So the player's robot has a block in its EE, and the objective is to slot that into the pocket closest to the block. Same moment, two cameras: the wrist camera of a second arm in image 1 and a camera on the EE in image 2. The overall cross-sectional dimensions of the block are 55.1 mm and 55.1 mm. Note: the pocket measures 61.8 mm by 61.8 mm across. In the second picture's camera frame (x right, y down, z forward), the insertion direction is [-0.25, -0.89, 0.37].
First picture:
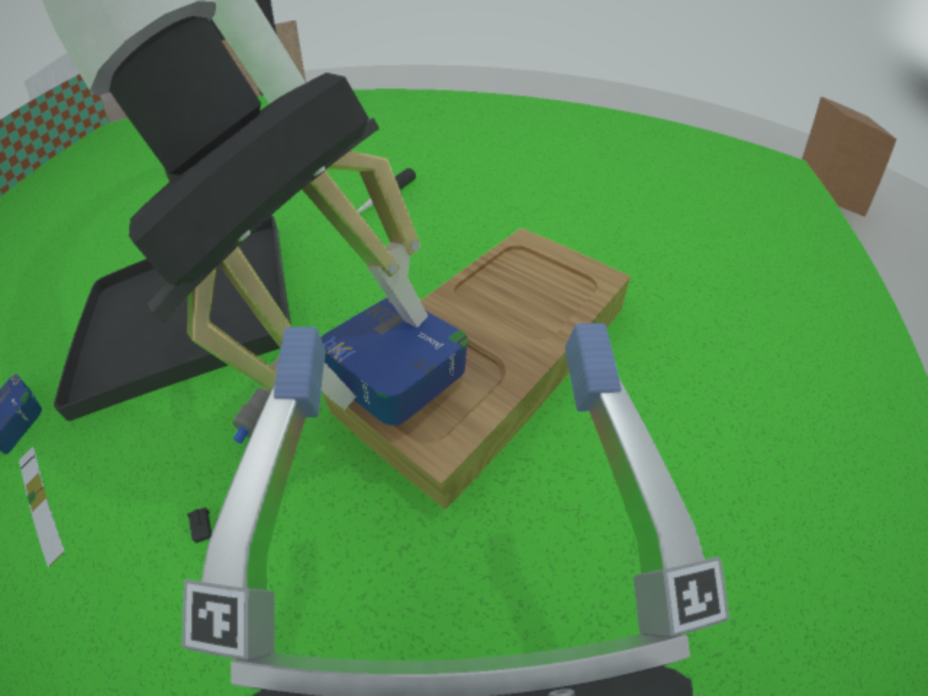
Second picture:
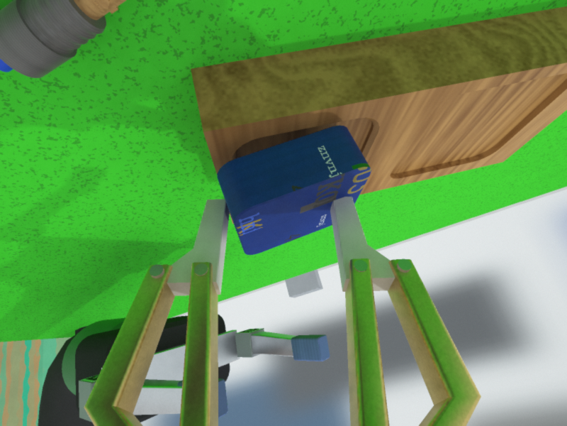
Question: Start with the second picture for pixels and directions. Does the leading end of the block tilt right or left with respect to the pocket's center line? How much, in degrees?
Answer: Left, 7.4°
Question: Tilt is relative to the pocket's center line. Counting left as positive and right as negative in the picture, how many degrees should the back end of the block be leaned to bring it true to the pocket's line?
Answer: 7.4°
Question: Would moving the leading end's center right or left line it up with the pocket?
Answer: Right
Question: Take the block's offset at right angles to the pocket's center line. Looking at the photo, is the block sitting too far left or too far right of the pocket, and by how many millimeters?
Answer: Too far left, 9.8 mm
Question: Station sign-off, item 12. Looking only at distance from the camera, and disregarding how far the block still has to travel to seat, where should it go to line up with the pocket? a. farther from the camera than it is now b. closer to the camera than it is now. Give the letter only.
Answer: a
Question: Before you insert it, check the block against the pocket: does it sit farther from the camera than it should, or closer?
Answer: Closer
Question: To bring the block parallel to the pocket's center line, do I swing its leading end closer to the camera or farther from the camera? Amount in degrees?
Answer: Farther, 1.3°
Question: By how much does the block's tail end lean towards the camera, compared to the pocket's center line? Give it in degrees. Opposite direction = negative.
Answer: -1.3
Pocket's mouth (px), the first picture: (426, 374)
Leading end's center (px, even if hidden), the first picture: (394, 370)
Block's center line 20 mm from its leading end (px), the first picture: (392, 340)
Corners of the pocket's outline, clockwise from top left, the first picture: (343, 380), (424, 316), (510, 367), (428, 448)
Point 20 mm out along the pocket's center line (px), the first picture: (422, 348)
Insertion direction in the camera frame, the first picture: [0.03, 0.68, 0.73]
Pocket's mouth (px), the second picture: (303, 170)
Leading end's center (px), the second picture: (283, 177)
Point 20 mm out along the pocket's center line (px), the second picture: (315, 206)
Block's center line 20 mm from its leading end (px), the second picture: (301, 216)
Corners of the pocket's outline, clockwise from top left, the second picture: (233, 146), (381, 116), (349, 186), (245, 209)
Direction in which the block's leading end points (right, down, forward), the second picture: [-0.38, -0.86, 0.36]
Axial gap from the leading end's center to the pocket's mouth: 6.9 mm
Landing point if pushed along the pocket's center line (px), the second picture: (279, 164)
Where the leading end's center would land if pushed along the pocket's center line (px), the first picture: (396, 379)
